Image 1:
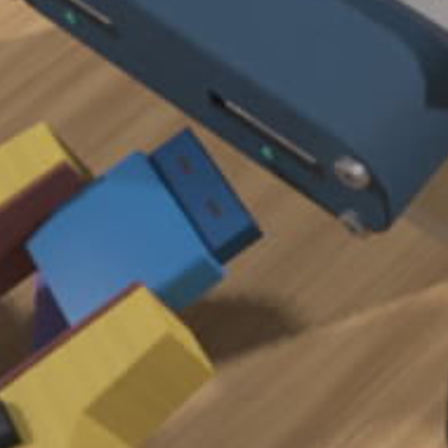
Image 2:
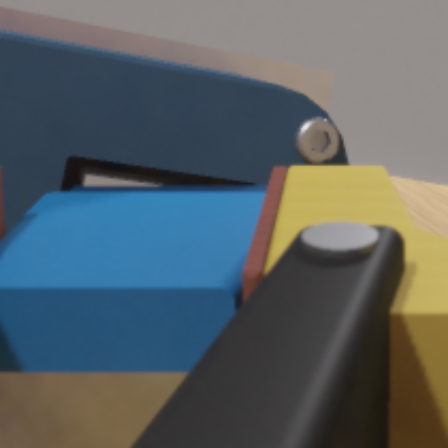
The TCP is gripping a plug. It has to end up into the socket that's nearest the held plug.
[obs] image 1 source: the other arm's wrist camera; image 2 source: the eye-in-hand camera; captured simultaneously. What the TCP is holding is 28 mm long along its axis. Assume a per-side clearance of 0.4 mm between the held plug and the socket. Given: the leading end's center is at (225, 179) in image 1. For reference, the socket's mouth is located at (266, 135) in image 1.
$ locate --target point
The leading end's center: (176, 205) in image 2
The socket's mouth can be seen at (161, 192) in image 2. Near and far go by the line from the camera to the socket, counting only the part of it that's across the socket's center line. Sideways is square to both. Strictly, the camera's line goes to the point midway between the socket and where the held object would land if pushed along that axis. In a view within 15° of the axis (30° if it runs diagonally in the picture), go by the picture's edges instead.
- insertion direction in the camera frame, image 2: [-0.35, -0.02, 0.94]
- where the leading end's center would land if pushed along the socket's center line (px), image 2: (162, 190)
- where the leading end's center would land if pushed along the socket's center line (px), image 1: (266, 134)
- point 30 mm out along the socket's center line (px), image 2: (220, 256)
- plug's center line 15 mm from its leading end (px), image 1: (137, 243)
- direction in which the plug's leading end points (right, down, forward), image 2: [0.00, -0.16, 0.99]
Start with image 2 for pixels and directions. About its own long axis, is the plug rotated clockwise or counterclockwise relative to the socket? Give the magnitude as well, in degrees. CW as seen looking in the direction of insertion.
13.3° counterclockwise
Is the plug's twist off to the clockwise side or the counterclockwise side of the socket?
counterclockwise
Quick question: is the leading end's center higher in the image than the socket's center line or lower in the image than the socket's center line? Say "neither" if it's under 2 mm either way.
neither
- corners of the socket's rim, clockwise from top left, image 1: (207, 87), (323, 166), (325, 183), (211, 105)
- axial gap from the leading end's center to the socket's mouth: 9 mm
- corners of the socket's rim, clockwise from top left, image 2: (67, 155), (258, 183), (249, 228), (57, 202)
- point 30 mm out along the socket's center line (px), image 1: (124, 292)
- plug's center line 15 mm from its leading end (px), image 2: (144, 263)
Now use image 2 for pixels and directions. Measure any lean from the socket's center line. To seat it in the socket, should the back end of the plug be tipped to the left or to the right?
right
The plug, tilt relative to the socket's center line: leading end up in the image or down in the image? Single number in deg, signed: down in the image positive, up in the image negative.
-8.1
